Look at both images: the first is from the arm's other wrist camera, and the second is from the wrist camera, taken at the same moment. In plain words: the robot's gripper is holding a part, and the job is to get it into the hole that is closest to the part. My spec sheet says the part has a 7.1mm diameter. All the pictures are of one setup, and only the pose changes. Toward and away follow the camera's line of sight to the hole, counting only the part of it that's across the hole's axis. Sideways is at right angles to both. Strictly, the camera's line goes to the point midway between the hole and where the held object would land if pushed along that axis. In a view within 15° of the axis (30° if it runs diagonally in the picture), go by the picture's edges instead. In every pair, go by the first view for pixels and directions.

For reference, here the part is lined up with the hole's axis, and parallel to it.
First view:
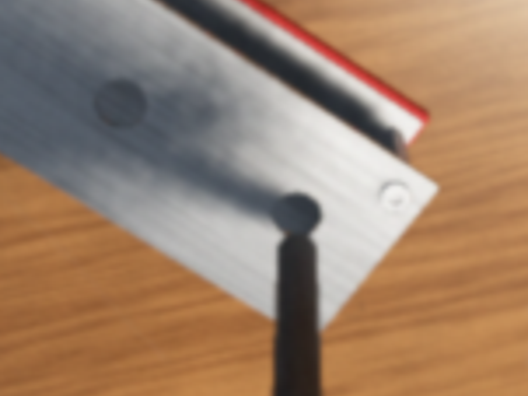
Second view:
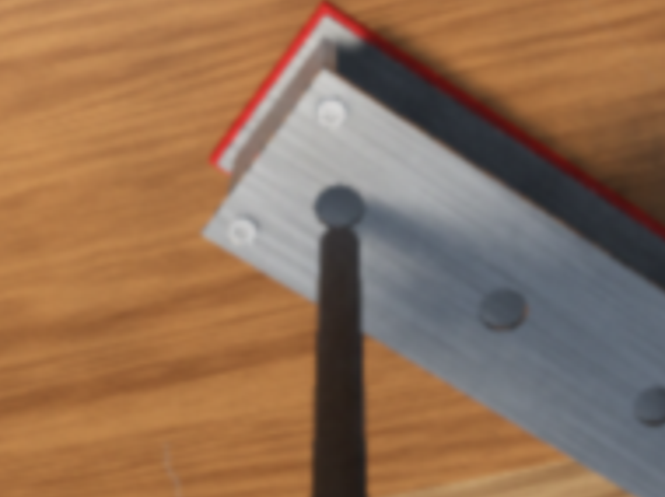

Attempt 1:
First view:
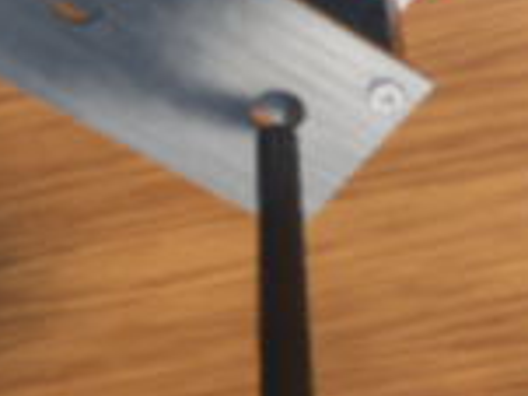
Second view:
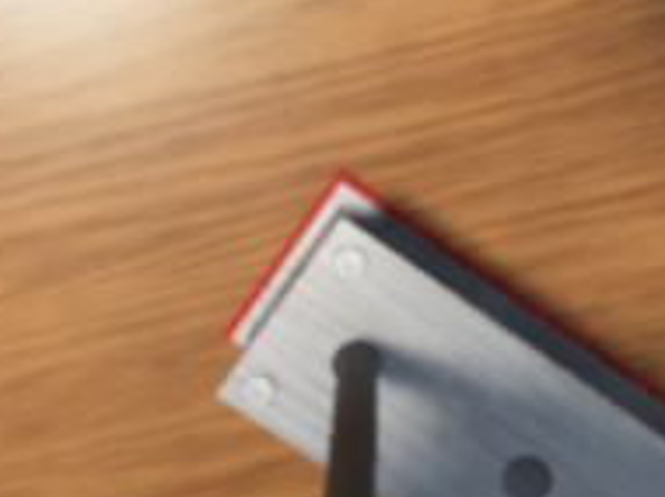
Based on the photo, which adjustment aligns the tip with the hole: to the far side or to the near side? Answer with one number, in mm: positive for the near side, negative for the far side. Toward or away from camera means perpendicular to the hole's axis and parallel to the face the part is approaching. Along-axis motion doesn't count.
2.1
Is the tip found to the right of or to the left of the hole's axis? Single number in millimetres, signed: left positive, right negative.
0.0
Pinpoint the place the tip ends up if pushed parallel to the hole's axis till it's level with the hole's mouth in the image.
(277,122)
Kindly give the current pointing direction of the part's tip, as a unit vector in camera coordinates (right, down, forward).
[-0.03, -0.58, 0.81]

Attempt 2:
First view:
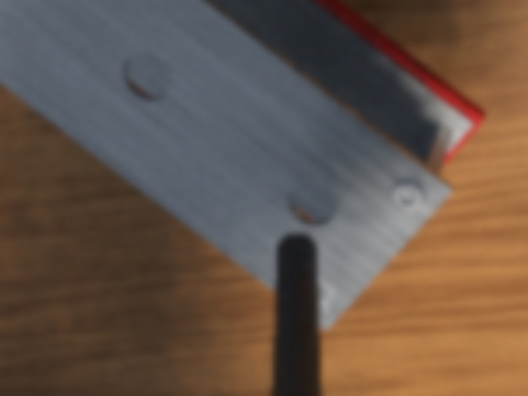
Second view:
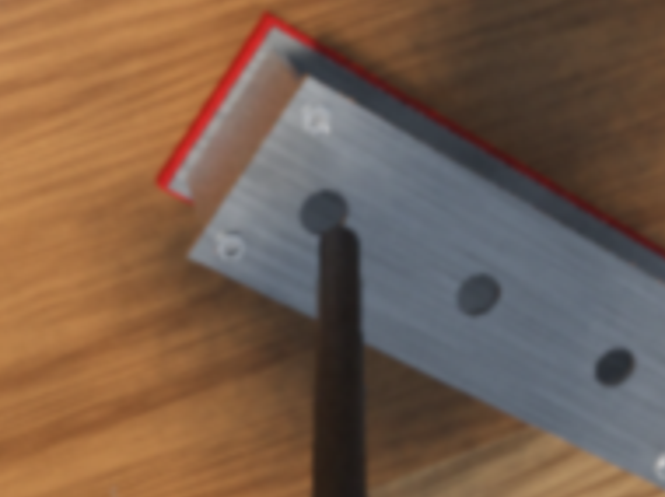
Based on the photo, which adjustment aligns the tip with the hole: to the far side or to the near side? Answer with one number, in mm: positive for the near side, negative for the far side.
0.9
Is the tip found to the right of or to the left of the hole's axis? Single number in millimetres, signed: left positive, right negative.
-1.6
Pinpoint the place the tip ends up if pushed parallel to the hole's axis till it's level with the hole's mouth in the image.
(318,210)
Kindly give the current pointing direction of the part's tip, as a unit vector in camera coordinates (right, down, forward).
[0.00, -0.35, 0.94]

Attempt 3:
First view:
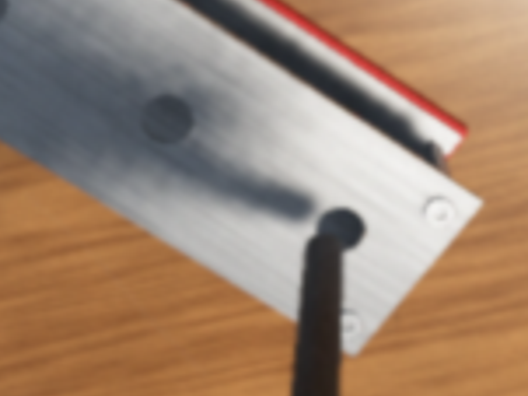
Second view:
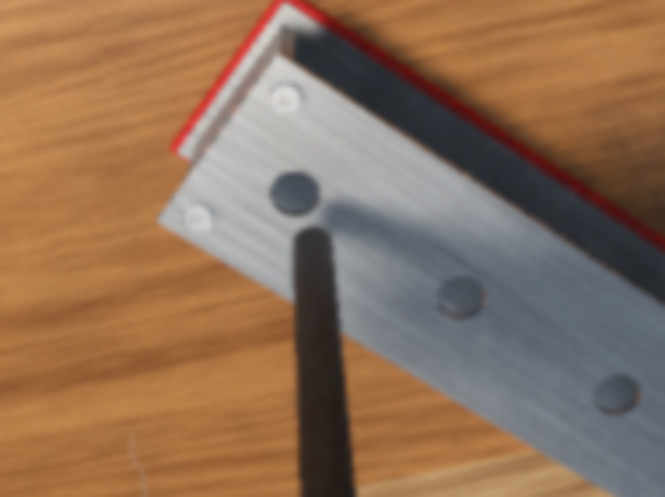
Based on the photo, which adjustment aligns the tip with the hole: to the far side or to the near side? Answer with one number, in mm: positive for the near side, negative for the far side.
-3.1
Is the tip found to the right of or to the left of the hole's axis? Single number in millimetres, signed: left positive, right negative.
3.2
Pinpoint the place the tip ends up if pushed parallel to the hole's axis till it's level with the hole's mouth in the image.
(322,215)
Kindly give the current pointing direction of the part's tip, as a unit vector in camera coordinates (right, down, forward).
[0.05, -0.35, 0.93]

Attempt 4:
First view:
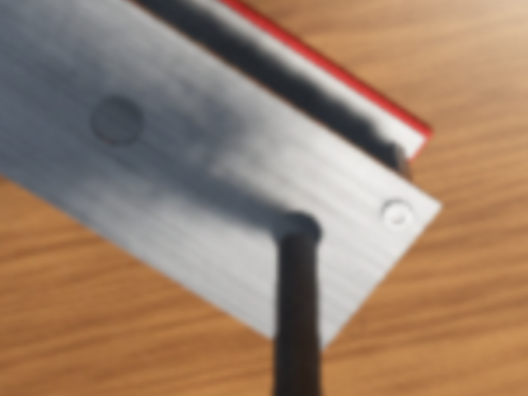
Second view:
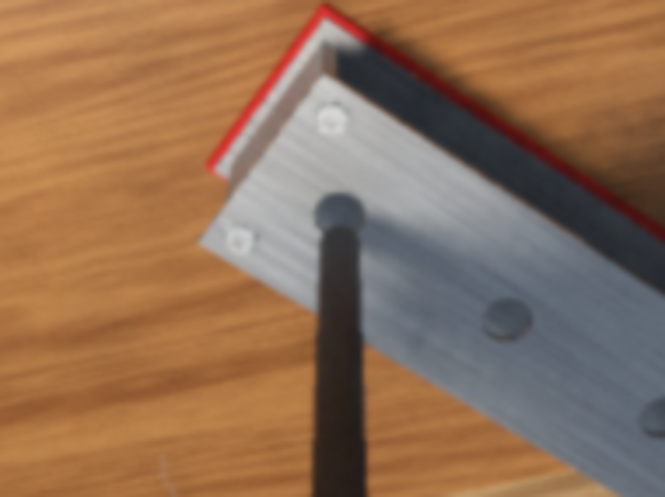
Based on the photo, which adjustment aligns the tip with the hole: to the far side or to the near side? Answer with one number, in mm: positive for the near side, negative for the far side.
-1.1
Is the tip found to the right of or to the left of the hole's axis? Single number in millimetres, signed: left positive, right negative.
0.0
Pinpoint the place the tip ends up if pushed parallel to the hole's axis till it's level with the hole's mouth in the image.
(297,228)
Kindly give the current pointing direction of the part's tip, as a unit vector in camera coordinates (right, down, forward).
[0.00, -0.35, 0.94]
